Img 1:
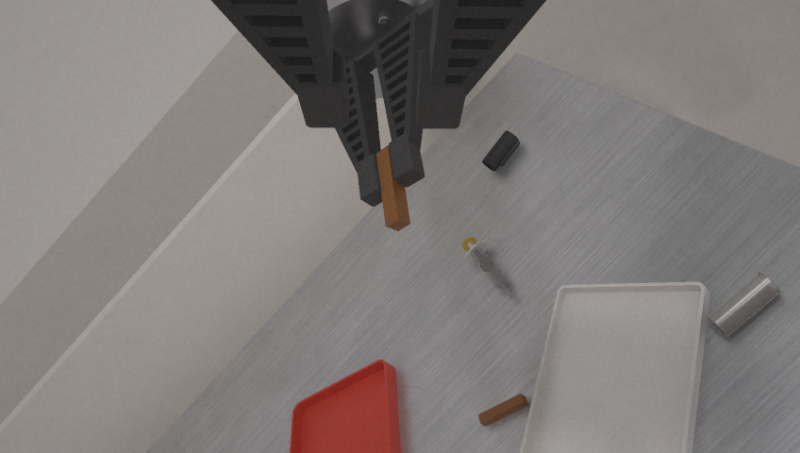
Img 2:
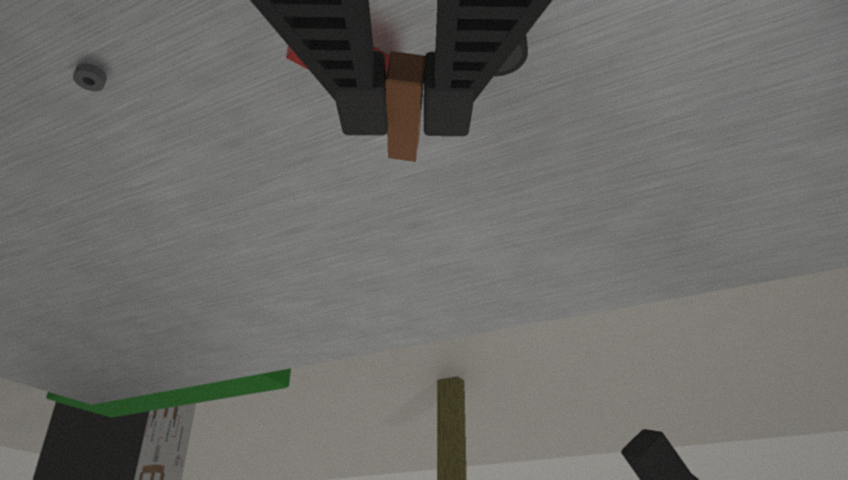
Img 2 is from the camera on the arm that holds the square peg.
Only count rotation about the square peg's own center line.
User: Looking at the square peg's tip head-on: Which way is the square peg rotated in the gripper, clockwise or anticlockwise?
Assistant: Anticlockwise

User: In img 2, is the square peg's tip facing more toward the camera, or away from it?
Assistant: Away

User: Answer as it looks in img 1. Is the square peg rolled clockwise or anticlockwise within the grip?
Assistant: Anticlockwise
